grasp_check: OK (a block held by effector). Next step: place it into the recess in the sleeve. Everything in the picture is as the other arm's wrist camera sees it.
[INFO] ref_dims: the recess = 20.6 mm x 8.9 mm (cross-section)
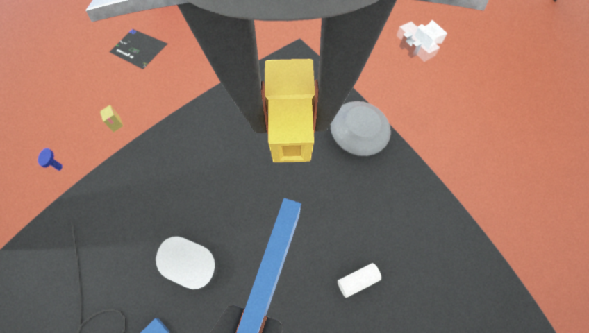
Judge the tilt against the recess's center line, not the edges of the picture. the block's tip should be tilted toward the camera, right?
yes

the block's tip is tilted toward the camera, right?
no

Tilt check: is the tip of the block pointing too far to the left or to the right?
right

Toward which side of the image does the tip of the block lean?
Right

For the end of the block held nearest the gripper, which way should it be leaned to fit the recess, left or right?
right

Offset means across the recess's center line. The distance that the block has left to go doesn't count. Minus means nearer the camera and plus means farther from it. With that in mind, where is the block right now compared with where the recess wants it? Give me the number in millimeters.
-12.1 mm
